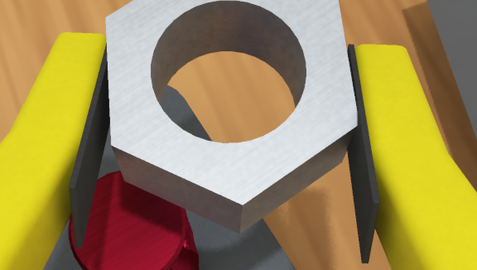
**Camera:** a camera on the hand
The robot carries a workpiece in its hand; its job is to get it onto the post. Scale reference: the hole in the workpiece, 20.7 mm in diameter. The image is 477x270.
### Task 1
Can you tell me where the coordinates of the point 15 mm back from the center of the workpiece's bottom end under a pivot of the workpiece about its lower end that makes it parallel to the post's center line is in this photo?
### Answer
(223, 70)
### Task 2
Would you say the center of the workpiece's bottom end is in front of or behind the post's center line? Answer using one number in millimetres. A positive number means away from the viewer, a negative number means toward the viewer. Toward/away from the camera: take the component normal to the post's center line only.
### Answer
8.3
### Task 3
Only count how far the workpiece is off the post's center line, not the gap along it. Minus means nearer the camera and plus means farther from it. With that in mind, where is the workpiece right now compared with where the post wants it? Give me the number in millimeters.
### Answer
+8.3 mm
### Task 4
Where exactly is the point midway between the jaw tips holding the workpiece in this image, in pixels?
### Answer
(229, 68)
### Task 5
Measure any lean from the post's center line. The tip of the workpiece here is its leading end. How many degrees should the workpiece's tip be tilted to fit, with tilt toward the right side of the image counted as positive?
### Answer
1.8°
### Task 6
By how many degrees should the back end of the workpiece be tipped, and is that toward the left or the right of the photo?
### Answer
1.8°, toward the left.
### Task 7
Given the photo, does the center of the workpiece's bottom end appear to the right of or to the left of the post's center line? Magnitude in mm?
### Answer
Right, 19.8 mm
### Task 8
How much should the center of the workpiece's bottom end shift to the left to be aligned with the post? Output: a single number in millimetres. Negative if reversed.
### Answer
19.8
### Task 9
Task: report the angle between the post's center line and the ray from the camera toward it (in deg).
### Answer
17.4 degrees
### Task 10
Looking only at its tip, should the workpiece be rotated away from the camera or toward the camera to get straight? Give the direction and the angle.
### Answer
Toward the camera, 2.9°
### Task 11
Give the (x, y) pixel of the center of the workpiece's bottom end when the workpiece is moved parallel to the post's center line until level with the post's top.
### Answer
(229, 145)
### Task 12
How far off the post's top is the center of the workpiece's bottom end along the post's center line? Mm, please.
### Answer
13.8 mm
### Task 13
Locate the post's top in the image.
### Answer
(126, 225)
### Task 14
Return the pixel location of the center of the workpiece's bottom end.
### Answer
(227, 113)
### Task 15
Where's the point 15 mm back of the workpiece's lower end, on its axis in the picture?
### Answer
(228, 74)
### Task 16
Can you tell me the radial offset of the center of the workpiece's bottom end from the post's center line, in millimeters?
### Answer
21.5 mm
